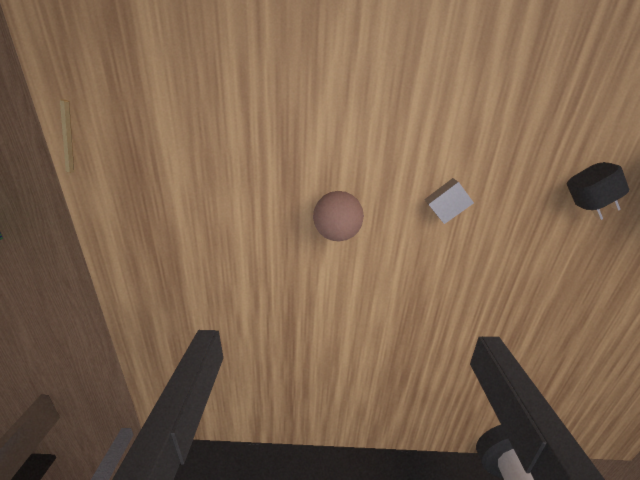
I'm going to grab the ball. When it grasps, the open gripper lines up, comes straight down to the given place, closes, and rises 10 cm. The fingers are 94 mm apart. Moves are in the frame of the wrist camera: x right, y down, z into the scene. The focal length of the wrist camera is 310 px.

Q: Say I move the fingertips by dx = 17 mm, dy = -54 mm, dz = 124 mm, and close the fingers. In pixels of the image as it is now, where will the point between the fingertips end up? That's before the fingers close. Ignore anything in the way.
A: (355, 221)

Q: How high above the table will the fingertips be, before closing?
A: 22 mm

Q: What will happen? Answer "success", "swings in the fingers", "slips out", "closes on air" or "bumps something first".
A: success

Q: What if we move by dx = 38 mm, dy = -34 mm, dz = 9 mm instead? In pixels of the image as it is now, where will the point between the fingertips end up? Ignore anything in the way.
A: (439, 255)

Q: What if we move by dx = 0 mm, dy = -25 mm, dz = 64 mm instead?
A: (337, 266)

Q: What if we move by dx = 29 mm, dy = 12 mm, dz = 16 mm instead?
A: (412, 363)

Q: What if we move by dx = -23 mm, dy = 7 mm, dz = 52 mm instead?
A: (295, 326)
